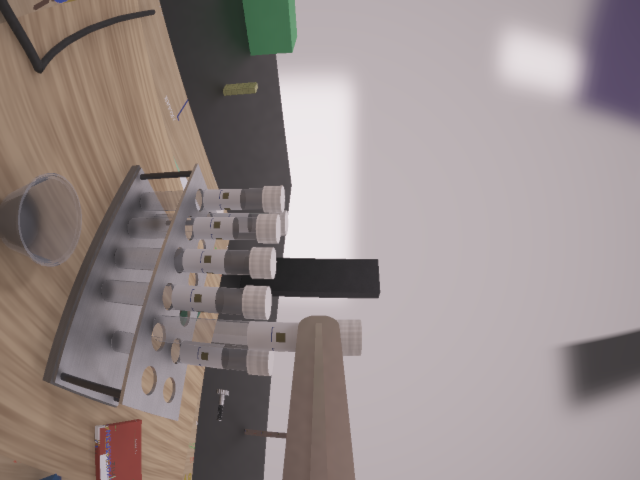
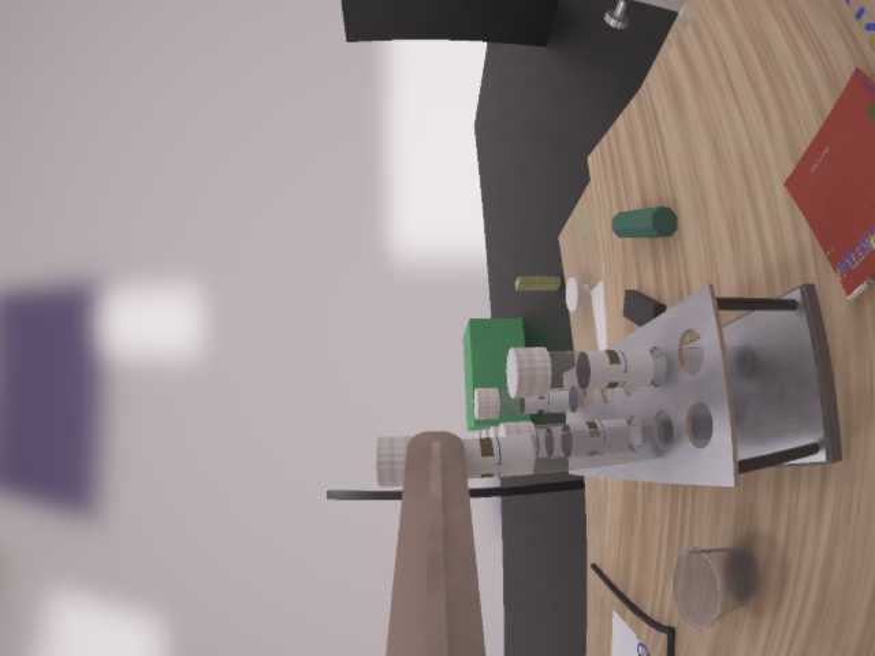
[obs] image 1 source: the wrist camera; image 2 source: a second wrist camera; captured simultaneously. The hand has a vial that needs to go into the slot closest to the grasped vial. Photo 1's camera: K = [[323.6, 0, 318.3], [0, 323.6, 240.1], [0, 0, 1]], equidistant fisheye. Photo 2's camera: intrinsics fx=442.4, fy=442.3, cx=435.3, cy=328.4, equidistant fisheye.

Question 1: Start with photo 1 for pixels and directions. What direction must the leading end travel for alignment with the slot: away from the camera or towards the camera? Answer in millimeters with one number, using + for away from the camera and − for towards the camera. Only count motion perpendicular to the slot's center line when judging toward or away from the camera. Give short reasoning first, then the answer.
Photo 1: leading end at (158, 327), slot at (158, 337)
Photo 2: leading end at (657, 440), slot at (662, 430)
Let g be the gap along the axis, d the offset away from photo 1's camera, and s the offset downward in photo 1
s ≈ -5.5 mm
In photo 1 it looks -1.0 mm out along the axis: 0.87 g + 0.5 d + 0.01 s = -1.0
In photo 2 it looks 3.9 mm across the axis (down is positive): -0.95 d - 0.31 s = 3.9
Solving: g = 0.2 mm, d = -2.3 mm
Answer: +2.3
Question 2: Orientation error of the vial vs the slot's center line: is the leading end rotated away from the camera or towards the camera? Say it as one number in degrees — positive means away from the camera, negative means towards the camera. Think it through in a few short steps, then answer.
Leading end at (158, 327)
50 mm back along its center line: (236, 334)
If it were straight, that would be at (236, 336)
The difference has a component of 0.3 px towards the camera
At about 0.52 px/mm, that's 0.3 / 0.52 = 0.6 mm
Its tail end leans asin(0.6 / 50) = 1° that way, so its leading end points away from the camera
Answer: +1
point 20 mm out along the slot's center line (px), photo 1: (188, 340)
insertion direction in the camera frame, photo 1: [-1.00, -0.02, 0.04]
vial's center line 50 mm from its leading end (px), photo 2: (549, 452)
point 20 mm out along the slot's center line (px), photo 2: (621, 435)
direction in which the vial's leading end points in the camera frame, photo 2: [1.00, -0.03, 0.04]
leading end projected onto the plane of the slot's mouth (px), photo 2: (658, 440)
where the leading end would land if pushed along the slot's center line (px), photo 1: (157, 327)
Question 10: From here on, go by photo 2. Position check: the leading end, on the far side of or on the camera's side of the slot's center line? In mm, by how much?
far side, 4.5 mm
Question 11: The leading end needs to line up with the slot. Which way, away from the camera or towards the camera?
towards
